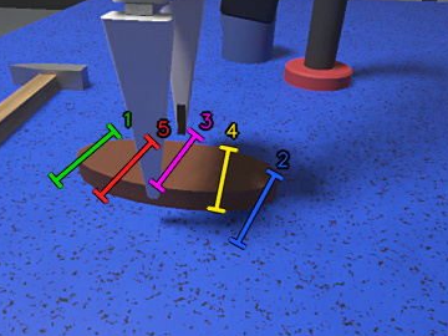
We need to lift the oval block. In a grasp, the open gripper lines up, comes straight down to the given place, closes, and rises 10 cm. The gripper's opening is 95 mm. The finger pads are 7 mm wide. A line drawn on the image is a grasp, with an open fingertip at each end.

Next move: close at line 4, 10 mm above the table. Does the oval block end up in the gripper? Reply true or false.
true
